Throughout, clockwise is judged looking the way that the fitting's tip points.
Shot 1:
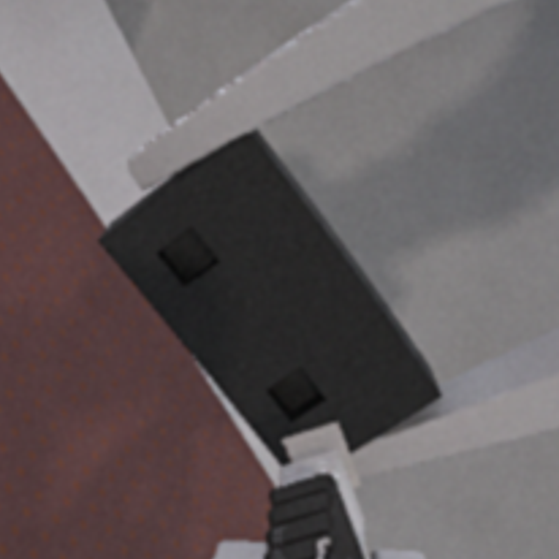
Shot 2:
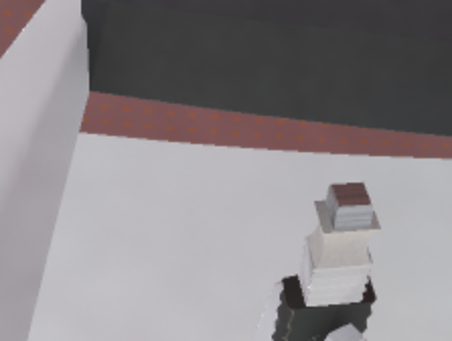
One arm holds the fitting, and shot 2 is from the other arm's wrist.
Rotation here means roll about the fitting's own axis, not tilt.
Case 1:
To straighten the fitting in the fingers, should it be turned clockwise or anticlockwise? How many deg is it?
23.8° clockwise
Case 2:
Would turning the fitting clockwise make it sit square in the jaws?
Yes
